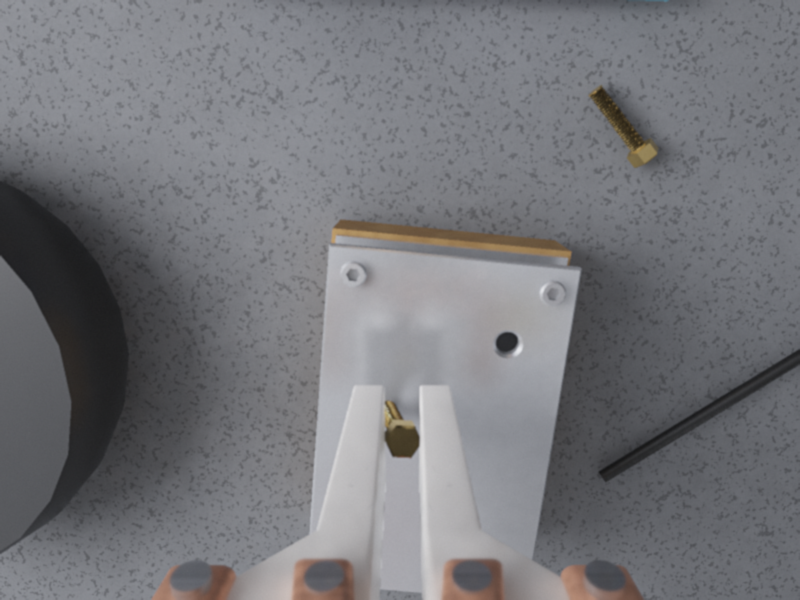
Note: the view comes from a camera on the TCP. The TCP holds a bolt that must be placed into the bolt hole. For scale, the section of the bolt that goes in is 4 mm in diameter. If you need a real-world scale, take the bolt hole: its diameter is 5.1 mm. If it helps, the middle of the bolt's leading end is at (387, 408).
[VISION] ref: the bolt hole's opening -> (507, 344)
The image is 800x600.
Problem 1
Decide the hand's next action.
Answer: Swing the bolt's tail end 12 deg left and 5 deg away from the camera, pivoting on its tip. Shift the bolt 27.6 mm right and 10.5 mm towards the camera. Then slide it straight in.

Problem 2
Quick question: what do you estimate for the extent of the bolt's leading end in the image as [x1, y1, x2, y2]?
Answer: [378, 399, 396, 417]

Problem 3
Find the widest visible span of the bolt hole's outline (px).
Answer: 24 px

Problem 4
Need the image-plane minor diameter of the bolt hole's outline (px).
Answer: 23 px

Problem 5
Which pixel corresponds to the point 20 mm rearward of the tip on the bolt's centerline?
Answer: (403, 440)

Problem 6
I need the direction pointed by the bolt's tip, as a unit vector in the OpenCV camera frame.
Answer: [-0.18, -0.12, 0.98]

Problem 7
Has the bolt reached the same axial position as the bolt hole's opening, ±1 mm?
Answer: Yes

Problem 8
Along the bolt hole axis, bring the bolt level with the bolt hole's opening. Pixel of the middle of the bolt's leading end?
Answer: (387, 407)

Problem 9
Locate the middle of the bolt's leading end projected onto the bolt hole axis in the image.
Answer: (508, 345)

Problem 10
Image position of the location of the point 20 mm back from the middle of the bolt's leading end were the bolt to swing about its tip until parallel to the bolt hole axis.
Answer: (383, 453)
